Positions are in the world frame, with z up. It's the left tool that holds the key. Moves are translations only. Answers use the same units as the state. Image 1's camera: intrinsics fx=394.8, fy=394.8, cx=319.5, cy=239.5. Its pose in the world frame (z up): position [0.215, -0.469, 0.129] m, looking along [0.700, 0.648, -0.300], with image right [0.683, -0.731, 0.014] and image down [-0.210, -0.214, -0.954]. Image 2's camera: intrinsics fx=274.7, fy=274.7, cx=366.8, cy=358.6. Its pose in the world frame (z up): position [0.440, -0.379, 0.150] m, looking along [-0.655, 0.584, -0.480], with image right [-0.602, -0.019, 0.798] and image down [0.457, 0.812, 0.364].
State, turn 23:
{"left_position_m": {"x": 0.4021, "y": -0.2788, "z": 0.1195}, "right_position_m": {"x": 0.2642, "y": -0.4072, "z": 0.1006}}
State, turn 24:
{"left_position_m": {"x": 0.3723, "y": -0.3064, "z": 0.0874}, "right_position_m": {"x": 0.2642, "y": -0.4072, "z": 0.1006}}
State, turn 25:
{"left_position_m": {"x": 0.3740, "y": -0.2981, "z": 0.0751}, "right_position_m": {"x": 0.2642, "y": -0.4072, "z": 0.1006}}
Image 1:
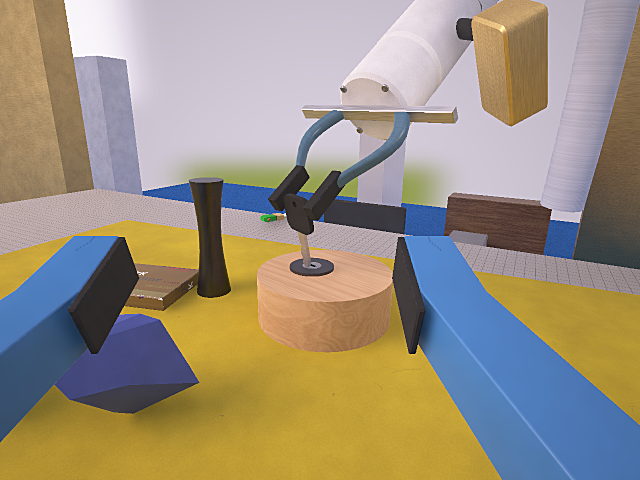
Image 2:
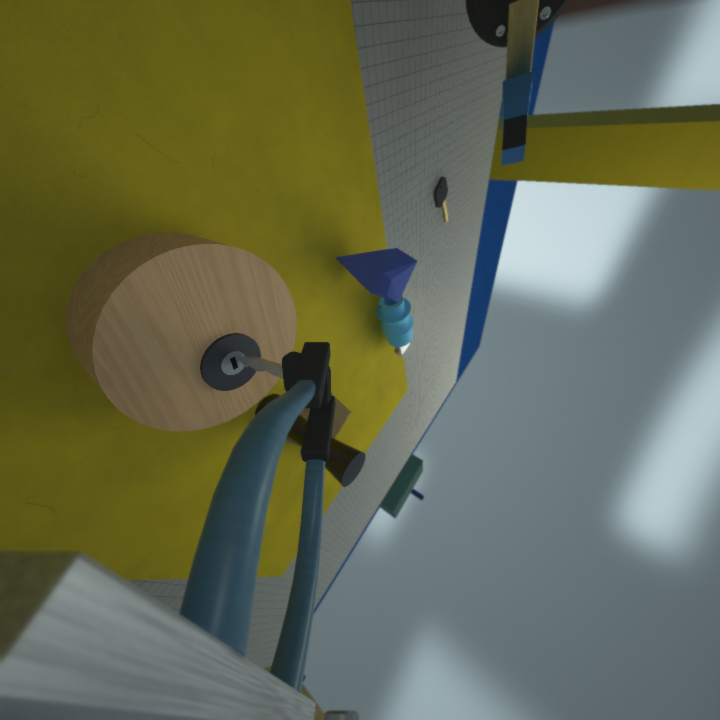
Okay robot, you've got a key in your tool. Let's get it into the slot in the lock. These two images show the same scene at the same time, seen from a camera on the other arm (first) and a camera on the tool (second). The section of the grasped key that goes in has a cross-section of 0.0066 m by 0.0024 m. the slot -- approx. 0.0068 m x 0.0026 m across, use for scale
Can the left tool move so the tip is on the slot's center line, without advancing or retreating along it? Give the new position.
{"x": 0.3782, "y": -0.2980, "z": 0.0751}
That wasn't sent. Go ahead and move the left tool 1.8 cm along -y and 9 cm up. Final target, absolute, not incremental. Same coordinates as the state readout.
{"x": 0.3740, "y": -0.3161, "z": 0.1651}
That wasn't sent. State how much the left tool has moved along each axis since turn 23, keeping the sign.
{"x": -0.0281, "y": -0.0193, "z": -0.0444}
